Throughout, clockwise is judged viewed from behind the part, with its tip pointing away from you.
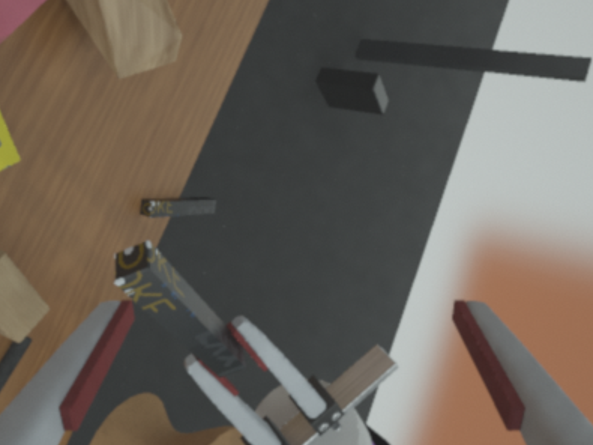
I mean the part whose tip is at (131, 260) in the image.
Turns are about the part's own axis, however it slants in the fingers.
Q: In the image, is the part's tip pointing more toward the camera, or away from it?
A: Toward
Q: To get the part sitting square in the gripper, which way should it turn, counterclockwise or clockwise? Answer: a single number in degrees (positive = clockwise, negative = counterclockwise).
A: 23
